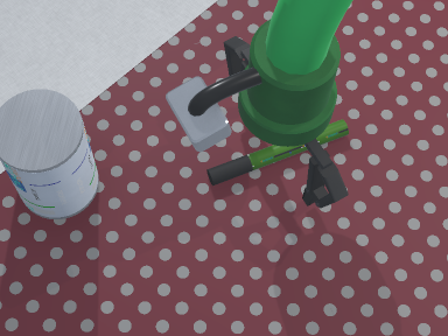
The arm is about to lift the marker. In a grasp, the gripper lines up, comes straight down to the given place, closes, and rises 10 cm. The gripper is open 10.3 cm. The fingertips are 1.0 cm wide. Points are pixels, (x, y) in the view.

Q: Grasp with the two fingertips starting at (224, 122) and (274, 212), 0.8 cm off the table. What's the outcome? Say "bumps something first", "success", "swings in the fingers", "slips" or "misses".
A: success
